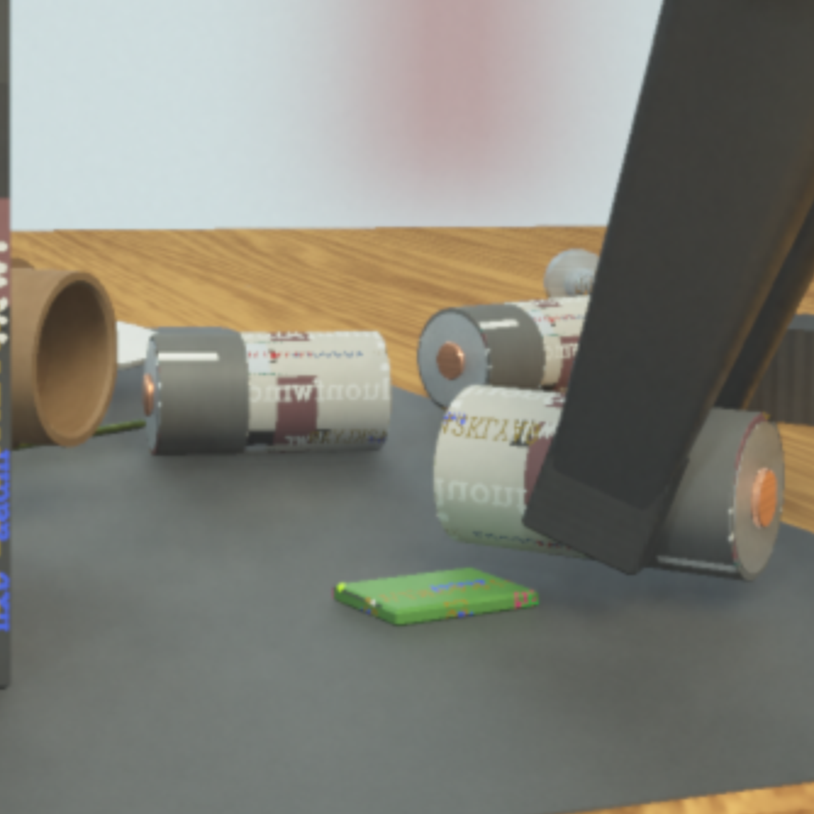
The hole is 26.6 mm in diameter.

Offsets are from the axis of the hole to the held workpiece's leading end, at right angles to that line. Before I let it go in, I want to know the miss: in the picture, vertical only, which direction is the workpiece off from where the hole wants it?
Down
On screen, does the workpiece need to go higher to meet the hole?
Yes
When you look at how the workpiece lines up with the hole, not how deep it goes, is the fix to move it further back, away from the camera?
No
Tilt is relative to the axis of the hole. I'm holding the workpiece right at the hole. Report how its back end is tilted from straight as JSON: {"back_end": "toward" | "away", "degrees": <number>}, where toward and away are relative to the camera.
{"back_end": "toward", "degrees": 7.1}
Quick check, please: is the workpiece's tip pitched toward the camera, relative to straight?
No
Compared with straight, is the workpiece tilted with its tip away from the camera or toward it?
It's tilted with its tip away from the camera.
